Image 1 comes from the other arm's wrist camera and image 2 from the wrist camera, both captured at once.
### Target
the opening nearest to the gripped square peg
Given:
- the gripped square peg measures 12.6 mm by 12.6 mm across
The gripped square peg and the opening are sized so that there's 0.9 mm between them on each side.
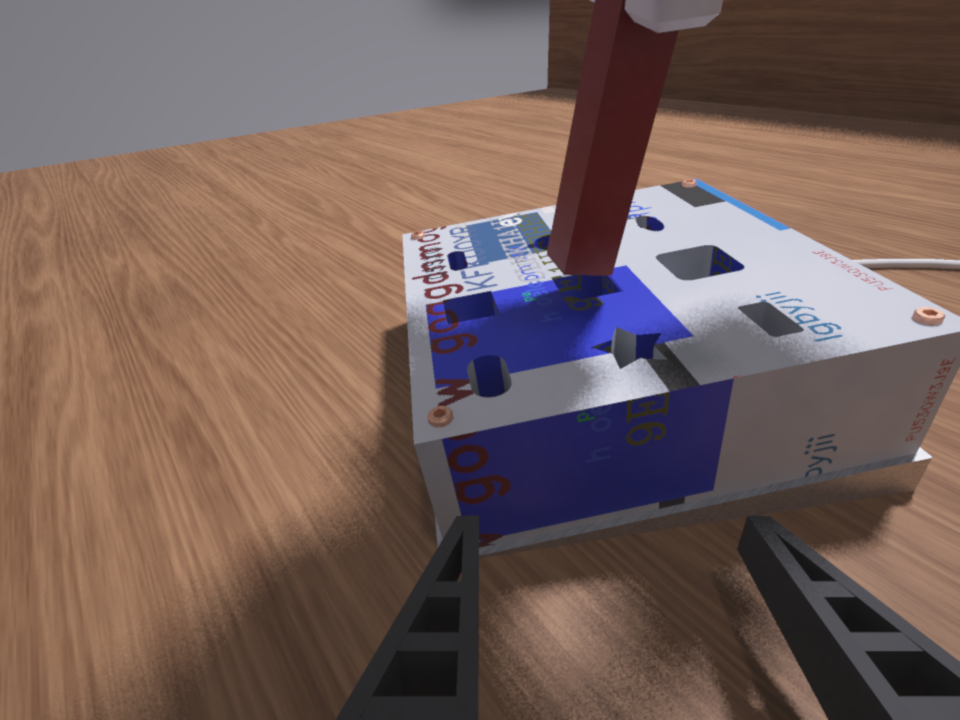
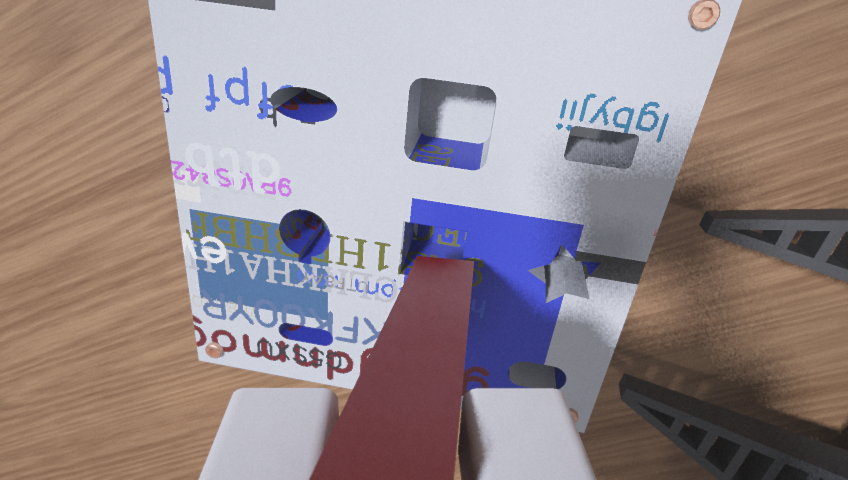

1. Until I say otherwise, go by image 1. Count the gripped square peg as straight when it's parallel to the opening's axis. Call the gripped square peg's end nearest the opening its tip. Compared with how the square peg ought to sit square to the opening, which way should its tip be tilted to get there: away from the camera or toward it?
Away from the camera
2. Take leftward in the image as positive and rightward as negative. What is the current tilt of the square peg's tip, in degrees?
14°
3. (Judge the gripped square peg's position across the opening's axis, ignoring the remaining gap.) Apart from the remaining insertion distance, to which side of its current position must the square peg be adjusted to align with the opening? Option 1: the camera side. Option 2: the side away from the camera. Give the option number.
2
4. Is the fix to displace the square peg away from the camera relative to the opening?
Yes
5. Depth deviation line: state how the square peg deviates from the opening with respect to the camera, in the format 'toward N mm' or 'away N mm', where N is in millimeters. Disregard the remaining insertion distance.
toward 4.6 mm
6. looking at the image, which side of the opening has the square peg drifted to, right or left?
left
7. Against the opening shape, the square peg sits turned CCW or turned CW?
CCW
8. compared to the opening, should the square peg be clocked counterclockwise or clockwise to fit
clockwise
